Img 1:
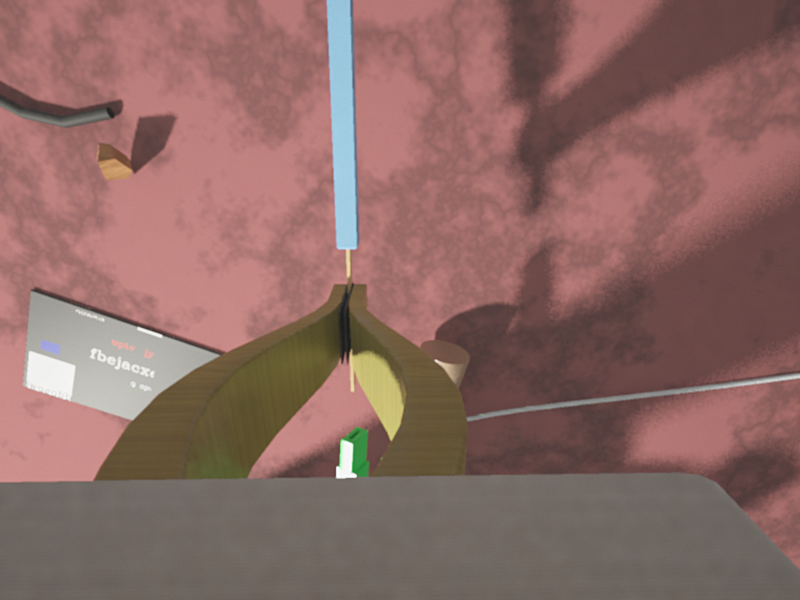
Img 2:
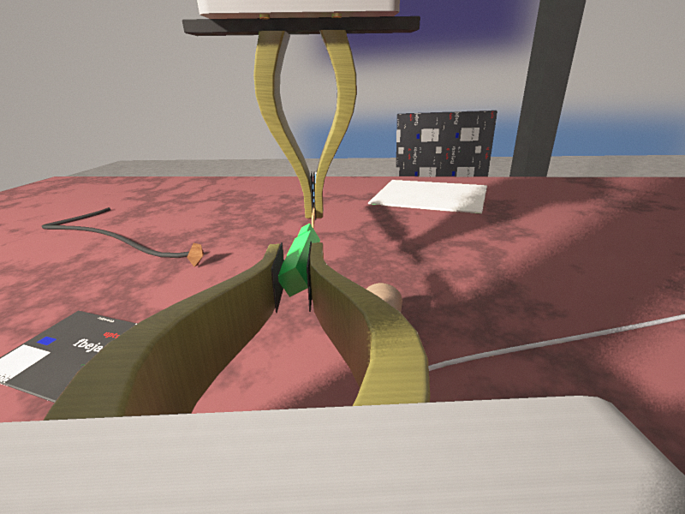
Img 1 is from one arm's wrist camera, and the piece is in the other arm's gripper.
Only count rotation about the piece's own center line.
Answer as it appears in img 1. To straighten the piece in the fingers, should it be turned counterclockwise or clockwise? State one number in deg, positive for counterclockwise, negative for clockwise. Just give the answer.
28
